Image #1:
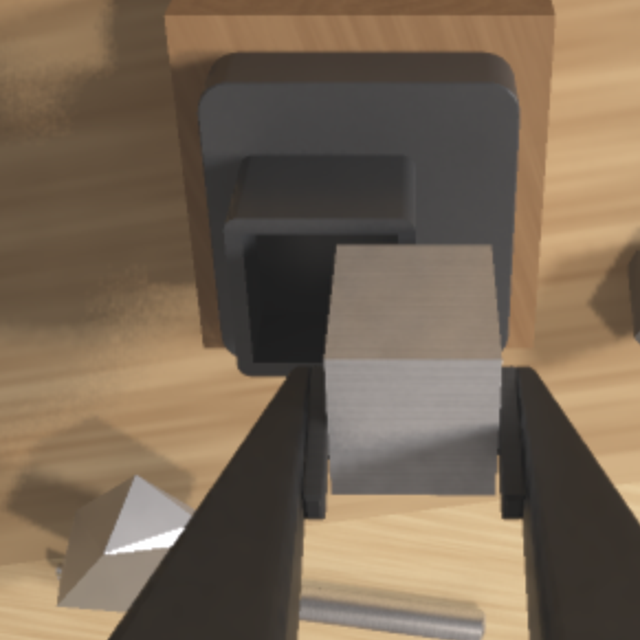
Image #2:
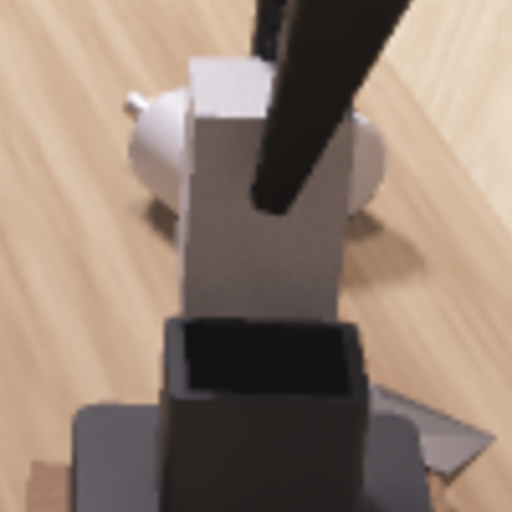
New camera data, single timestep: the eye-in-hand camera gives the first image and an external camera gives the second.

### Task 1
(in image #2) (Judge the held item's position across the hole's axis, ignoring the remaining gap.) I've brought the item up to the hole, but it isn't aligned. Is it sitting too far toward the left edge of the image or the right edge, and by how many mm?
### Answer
The left edge, 2.1 mm
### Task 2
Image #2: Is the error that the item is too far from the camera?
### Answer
Yes
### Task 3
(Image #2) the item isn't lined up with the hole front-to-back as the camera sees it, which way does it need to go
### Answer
forward, toward the camera
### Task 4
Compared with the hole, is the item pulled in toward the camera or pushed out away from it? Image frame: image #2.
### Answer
Pushed out
